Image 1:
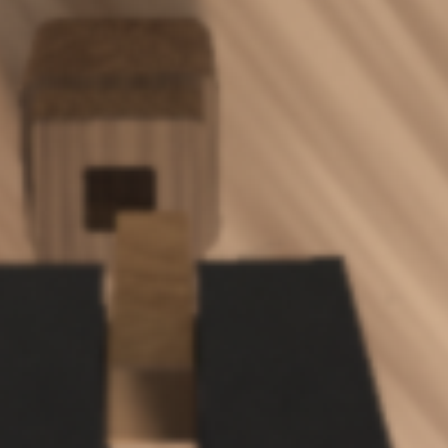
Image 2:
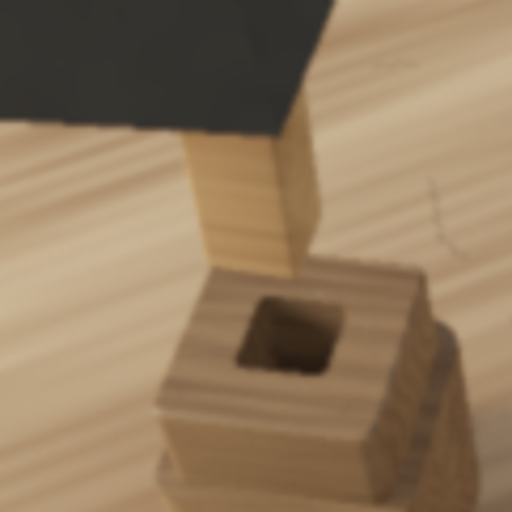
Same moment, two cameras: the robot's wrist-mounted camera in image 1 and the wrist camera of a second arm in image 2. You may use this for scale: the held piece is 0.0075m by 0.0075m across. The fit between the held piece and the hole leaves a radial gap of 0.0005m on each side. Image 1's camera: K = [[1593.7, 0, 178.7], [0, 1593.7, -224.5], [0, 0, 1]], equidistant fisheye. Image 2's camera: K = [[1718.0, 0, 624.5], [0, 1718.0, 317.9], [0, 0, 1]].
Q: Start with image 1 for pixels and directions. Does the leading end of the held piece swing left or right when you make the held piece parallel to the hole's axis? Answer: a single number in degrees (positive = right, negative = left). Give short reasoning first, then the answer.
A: Leading end at (153, 243)
30 mm back along its center line: (151, 364)
If it were straight, that would be at (154, 384)
The difference has a component of 3.6 px left
At about 11.52 px/mm, that's 3.6 / 11.52 = 0.3 mm
Its rear end leans asin(0.3 / 30) = 1° that way, so its leading end points right
Answer: -1

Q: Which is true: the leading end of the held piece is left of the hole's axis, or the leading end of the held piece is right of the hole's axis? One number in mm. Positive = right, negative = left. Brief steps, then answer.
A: Leading end at (153, 243), hole at (119, 199)
Gap along the axis ≈ 16.8 mm
Pushed straight in, it lands at (153, 183)
Its miss has a component of 33.5 px right
Scale that way ≈ 8.73 px/mm
Offset = 33.5 / 8.73 = 3.8 mm
Answer: 3.8

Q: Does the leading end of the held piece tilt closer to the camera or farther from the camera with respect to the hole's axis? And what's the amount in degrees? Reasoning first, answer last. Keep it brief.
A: If it were straight, the held piece would be seen about 25° from end-on
It's seen about 21° from end-on
Its rear end leans 25 - 21 = 4° closer to the camera, so its leading end points farther from the camera
Answer: 4° farther

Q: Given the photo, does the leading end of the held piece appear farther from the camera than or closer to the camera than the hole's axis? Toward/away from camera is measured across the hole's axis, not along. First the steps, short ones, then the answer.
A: Image 1: leading end at (153, 243), hole at (119, 199)
Image 2: leading end at (266, 240), hole at (292, 335)
Let g be the gap along the axis, d the offset away from image 1's camera, and s the offset to the right in image 1
s ≈ 3.8 mm
In image 1 it looks 4.5 mm out along the axis: 0.39 g + 0.92 d - 0.02 s = 4.5
In image 2 it looks 7.8 mm out along the axis: 0.66 g + 0.37 d - 0.65 s = 7.8
Solving: g = 16.8 mm, d = -2.1 mm
Answer: Closer
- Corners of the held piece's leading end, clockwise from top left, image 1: (117, 210), (189, 210), (189, 276), (118, 276)
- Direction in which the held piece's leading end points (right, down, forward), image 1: [-0.01, -0.07, 1.00]
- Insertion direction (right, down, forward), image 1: [-0.02, -0.14, 0.99]
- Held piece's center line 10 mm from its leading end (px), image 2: (250, 150)
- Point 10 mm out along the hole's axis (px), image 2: (271, 259)
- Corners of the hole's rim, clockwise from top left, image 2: (260, 294), (351, 304), (325, 378), (231, 367)
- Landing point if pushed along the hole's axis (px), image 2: (302, 372)

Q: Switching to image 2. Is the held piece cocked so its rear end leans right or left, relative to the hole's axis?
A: Right
